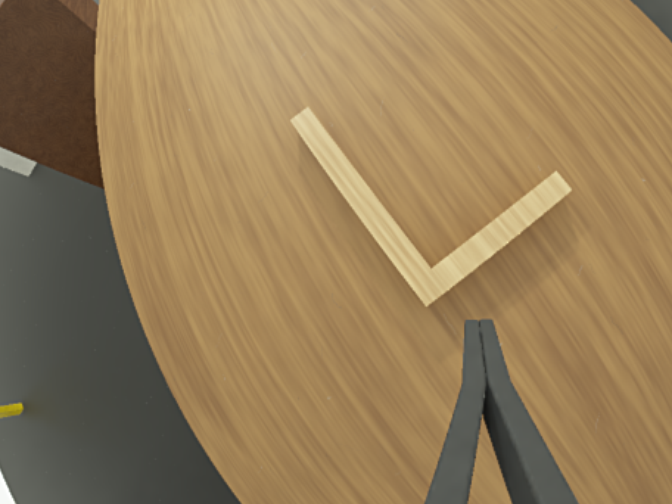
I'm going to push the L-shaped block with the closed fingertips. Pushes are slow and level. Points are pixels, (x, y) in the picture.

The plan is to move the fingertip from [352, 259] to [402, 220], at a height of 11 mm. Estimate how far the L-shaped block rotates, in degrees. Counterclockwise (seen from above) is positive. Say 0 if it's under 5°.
0
